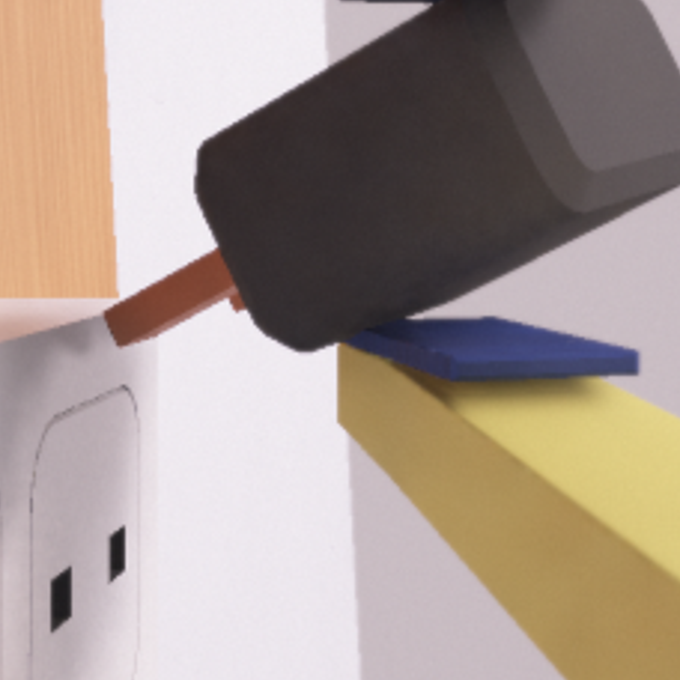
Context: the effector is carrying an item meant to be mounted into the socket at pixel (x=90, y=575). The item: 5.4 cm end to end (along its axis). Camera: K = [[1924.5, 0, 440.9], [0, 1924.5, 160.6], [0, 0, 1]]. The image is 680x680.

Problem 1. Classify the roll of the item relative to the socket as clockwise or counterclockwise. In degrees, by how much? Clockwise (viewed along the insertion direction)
1° counterclockwise
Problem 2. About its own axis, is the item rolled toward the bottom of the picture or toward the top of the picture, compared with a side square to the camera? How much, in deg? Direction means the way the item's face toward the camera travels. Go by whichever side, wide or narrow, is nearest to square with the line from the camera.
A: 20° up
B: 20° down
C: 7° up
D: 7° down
C
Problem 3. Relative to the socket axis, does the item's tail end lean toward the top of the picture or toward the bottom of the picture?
Up
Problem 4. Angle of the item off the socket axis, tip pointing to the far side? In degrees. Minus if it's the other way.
+27
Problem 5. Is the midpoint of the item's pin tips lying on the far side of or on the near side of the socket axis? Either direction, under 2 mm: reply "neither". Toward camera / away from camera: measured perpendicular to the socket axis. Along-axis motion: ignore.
Far side
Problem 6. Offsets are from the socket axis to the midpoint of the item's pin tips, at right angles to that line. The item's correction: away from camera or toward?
Toward the camera.
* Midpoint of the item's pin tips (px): x=185, y=309
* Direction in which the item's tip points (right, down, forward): [-0.80, 0.44, 0.41]
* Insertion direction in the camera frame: [-1.00, 0.00, 0.07]
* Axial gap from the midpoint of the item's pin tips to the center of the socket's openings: 6.6 mm
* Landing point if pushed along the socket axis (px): x=122, y=309
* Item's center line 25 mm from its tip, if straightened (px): x=423, y=310
